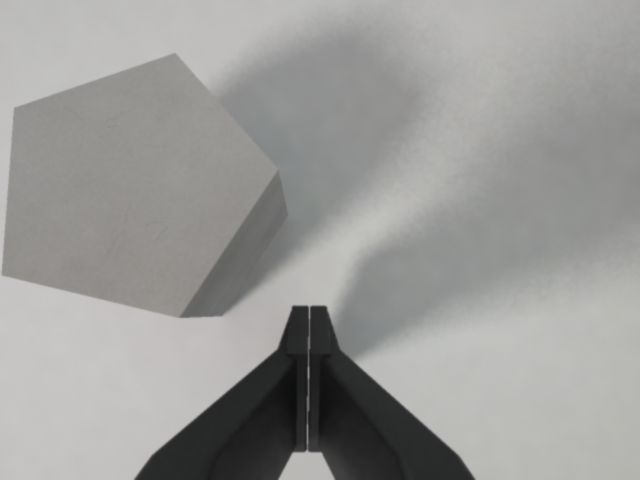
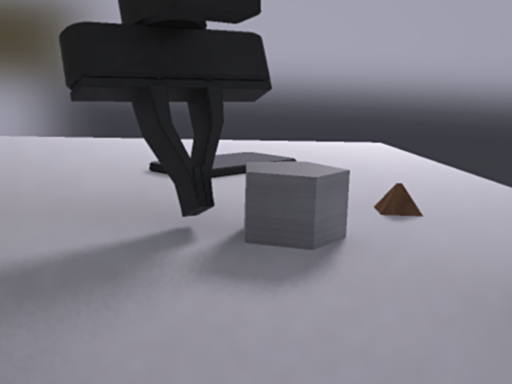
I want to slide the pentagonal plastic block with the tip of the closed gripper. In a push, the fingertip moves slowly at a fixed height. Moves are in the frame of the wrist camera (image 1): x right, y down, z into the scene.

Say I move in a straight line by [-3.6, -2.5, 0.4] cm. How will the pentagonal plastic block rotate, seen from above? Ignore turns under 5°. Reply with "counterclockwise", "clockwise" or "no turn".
clockwise
